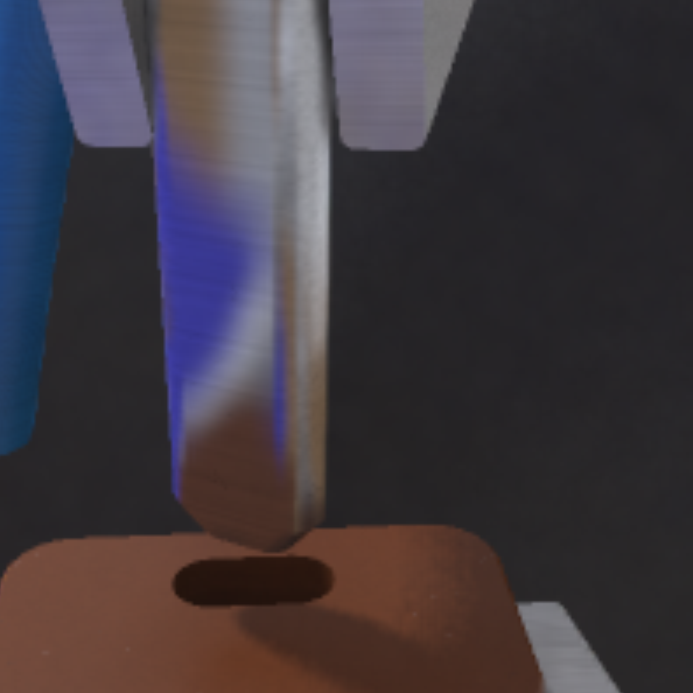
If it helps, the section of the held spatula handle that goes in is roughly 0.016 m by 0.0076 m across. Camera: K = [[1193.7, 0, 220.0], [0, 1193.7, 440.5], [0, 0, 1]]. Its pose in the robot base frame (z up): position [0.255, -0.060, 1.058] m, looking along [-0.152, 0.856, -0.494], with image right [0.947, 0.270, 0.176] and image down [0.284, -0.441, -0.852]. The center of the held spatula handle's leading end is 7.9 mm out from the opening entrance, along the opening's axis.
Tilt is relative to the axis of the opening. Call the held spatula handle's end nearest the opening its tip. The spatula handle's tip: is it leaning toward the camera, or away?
away

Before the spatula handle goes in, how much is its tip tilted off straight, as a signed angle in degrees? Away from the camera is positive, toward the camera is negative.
+3°

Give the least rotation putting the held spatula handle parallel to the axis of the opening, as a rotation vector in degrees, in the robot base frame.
[-3, -2, -1]

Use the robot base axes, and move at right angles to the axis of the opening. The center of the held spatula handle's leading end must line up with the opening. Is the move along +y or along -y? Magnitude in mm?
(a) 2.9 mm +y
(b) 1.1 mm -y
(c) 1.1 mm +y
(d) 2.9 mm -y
a

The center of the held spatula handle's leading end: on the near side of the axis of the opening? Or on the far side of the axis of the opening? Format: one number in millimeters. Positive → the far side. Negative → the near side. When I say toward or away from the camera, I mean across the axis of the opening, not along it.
-3.0

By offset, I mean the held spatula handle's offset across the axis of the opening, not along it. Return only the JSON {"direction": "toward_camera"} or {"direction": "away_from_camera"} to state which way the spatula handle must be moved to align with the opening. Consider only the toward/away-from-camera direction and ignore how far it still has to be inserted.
{"direction": "away_from_camera"}

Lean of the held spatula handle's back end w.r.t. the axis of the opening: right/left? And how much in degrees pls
1° right

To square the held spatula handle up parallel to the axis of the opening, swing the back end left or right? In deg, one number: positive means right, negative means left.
-1

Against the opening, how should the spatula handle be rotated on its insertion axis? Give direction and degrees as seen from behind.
Anticlockwise 29°

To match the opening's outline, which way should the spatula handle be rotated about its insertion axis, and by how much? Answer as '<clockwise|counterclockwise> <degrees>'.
counterclockwise 29

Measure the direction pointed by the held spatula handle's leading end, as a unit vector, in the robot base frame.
[0.19, 0.08, -0.98]
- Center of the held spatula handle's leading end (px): [249, 533]
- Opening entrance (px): [253, 580]
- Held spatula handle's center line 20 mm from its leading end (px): [245, 357]
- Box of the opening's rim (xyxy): [173, 555, 334, 607]
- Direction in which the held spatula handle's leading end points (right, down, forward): [0.03, 0.85, 0.52]
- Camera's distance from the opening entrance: 12.8 cm
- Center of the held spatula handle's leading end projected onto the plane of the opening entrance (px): [252, 597]
